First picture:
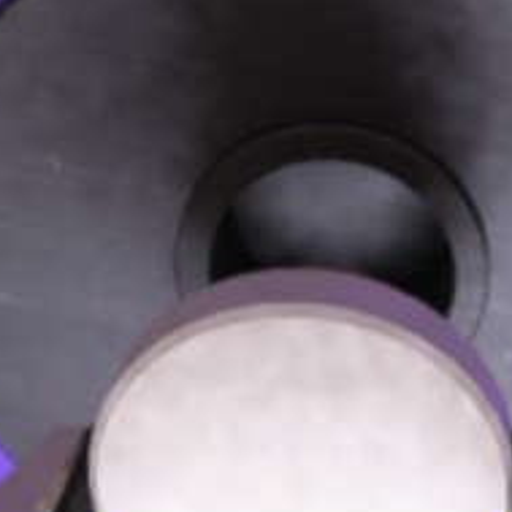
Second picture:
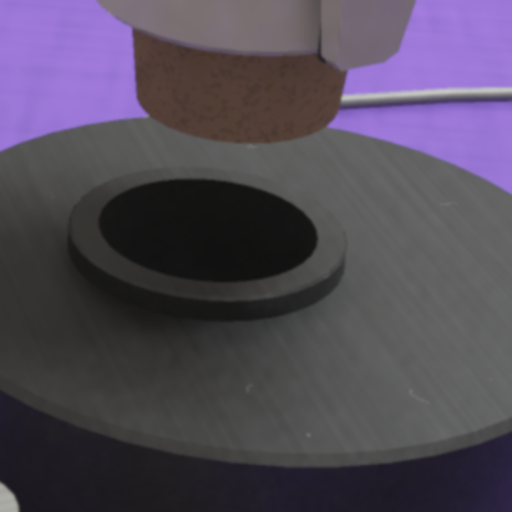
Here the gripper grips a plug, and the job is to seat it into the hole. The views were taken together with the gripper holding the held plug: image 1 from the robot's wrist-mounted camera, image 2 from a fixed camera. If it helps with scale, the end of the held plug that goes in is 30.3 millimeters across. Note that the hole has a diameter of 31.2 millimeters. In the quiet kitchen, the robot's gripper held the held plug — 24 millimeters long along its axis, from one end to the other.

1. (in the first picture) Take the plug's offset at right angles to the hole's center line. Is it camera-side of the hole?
No.
